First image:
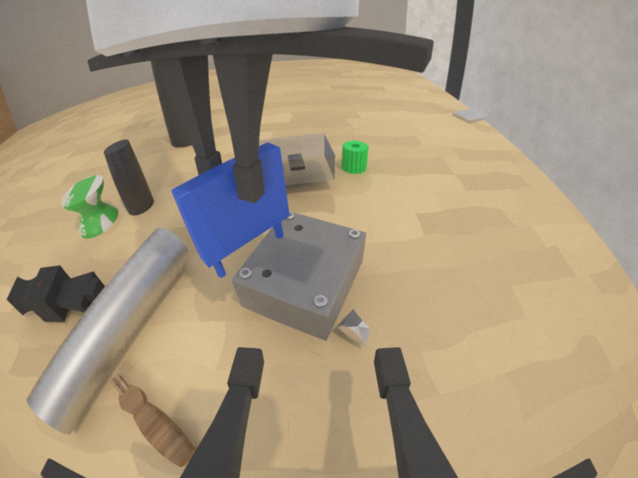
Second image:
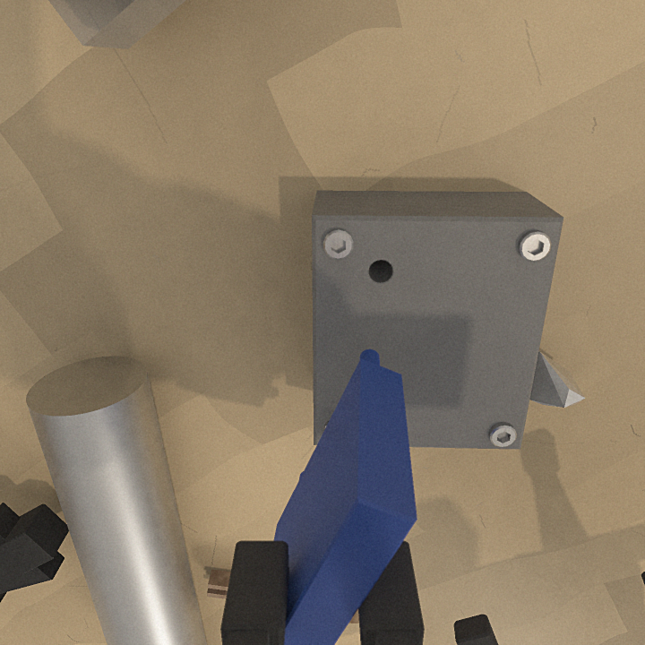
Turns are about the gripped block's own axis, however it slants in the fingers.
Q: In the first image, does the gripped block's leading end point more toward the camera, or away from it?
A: away
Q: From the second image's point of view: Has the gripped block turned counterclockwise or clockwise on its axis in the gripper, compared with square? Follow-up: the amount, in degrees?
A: clockwise, 22°
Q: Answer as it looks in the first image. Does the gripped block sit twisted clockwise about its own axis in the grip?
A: yes
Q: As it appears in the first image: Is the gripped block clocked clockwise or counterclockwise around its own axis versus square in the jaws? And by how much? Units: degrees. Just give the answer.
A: clockwise, 22°
